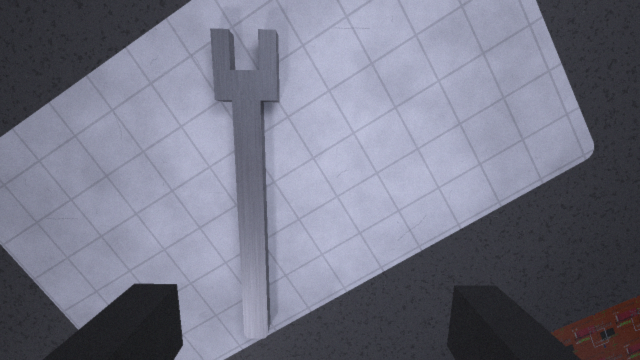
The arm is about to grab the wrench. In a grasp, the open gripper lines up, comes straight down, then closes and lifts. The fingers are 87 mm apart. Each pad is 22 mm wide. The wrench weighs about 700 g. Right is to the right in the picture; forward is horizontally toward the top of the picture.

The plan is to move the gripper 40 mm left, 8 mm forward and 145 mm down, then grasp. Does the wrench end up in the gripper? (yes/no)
yes

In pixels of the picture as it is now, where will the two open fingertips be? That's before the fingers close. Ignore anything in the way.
[221, 188] and [321, 189]

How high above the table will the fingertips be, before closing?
5 mm

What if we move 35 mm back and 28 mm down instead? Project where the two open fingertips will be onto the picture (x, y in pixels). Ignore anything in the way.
[221, 338] and [410, 338]

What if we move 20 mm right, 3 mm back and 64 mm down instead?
[276, 239] and [427, 240]

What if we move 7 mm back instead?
[185, 330] and [445, 331]

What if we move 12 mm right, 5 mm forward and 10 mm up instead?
[207, 320] and [508, 321]

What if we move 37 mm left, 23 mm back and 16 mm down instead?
[115, 335] and [331, 335]

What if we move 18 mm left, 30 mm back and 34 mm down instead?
[188, 318] and [370, 319]

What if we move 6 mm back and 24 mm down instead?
[213, 284] and [418, 285]

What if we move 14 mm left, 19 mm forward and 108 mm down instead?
[238, 185] and [357, 186]
